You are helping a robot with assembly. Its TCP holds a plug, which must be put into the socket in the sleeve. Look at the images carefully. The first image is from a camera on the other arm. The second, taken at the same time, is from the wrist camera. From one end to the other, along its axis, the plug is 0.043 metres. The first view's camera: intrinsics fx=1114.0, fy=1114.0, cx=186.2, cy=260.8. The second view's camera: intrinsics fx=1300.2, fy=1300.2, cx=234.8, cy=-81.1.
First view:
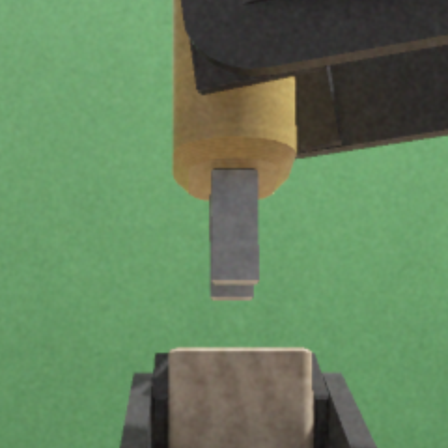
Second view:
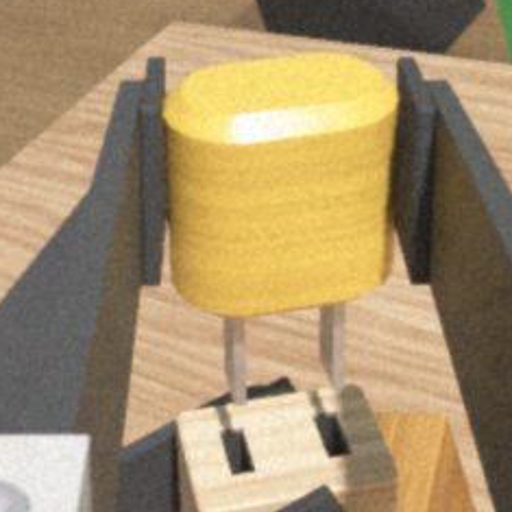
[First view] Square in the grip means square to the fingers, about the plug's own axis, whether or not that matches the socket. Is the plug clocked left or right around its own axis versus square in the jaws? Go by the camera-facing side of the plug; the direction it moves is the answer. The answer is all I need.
right
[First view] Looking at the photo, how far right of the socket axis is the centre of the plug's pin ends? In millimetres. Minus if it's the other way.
-0.3
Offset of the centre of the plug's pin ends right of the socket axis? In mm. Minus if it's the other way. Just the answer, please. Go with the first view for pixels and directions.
-0.3
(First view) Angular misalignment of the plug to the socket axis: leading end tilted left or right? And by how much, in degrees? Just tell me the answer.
0°
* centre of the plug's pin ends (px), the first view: [233, 292]
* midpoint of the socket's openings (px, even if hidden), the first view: [236, 359]
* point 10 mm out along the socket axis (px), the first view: [235, 288]
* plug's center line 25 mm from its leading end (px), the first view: [232, 120]
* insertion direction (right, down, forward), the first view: [0.00, 0.98, -0.20]
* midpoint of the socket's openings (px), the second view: [284, 442]
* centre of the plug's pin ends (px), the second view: [284, 383]
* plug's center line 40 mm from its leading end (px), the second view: [280, 107]
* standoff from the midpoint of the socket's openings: 9.4 mm
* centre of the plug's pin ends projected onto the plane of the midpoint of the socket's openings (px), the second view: [284, 441]
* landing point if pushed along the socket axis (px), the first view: [234, 360]
